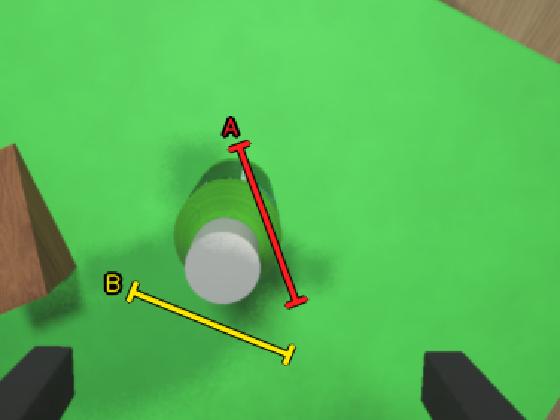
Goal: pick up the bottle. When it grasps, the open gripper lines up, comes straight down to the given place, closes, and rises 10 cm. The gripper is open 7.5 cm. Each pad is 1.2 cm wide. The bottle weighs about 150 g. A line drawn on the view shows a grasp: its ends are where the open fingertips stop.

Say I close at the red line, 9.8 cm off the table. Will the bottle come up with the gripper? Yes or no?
No
